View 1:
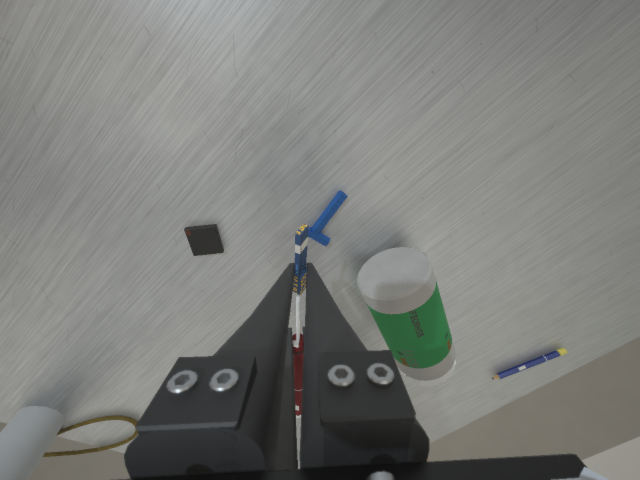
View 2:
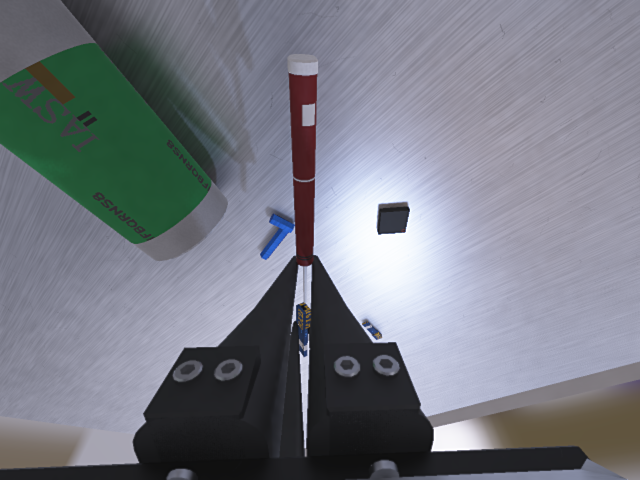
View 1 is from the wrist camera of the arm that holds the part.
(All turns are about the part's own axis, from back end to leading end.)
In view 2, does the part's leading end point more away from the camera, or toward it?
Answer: toward

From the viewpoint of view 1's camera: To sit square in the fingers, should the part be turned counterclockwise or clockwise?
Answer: counterclockwise
